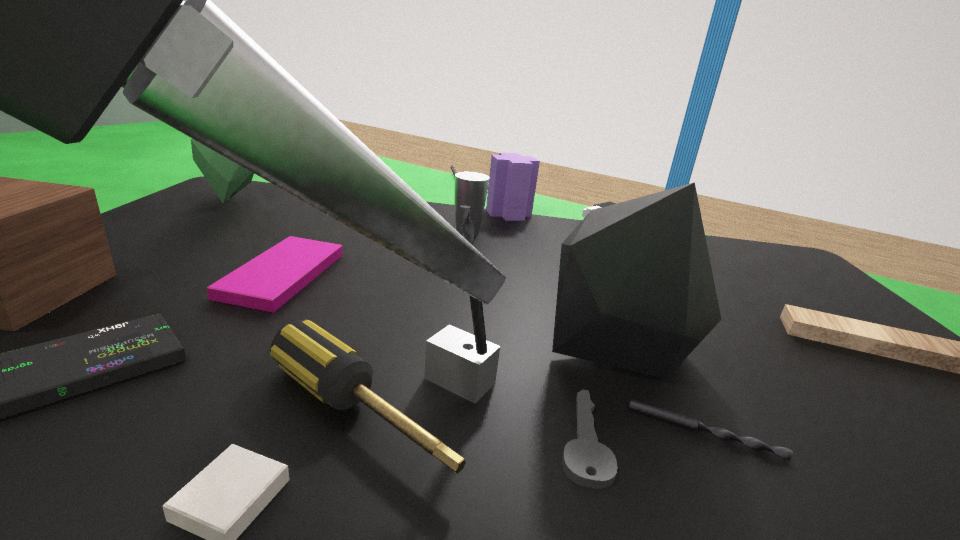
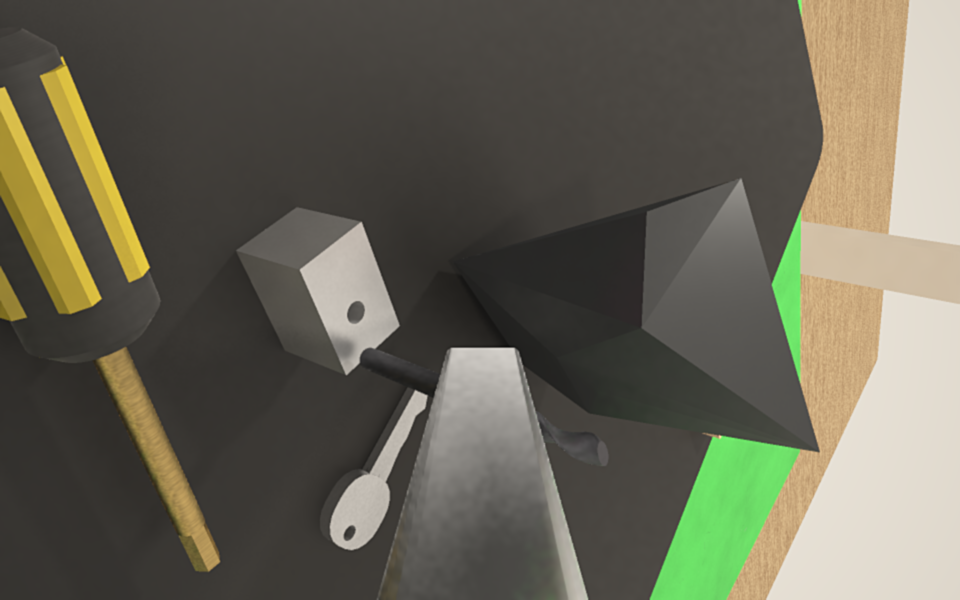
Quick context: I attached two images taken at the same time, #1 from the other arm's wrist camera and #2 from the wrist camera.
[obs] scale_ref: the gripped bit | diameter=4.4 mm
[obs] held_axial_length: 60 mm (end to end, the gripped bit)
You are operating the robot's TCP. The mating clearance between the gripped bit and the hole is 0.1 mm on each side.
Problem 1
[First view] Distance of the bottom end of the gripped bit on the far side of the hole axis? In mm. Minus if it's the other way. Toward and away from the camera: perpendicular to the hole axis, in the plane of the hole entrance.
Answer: -6.9
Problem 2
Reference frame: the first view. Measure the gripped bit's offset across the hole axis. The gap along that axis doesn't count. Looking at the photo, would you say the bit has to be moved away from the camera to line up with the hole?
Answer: Yes
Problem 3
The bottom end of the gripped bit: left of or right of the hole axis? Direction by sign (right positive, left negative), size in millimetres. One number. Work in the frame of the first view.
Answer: 5.8
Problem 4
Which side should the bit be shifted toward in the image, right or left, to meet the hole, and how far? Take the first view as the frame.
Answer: Left, 5.8 mm
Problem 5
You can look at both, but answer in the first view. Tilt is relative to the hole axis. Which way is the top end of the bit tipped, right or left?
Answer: It's tipped left.
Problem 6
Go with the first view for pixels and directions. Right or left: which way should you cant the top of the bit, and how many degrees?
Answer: Right, 10.9 degrees
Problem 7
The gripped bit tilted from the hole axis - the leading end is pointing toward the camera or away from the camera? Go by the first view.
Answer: away
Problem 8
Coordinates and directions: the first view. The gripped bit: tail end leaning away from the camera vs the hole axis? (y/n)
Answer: no
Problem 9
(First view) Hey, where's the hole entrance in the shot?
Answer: (468, 346)
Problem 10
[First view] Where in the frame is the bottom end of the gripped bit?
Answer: (482, 352)
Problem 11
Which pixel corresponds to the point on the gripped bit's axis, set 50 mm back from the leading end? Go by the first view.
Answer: (468, 235)
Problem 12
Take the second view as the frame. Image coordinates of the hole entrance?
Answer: (356, 312)
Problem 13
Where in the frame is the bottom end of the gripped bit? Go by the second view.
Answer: (367, 357)
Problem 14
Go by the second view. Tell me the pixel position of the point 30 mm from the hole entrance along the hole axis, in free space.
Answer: (474, 351)
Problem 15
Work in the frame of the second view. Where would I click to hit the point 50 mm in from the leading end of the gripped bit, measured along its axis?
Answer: (549, 432)
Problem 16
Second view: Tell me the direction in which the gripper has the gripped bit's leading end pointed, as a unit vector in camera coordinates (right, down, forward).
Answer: [-0.66, -0.17, 0.73]
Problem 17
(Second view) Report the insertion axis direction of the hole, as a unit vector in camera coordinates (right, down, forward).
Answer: [-0.78, -0.22, 0.59]
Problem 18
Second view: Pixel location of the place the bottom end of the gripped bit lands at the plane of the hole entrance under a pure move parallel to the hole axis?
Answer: (358, 354)
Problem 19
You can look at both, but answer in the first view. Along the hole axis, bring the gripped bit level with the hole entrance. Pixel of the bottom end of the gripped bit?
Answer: (481, 357)
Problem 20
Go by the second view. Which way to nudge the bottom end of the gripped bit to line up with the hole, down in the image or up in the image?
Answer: up
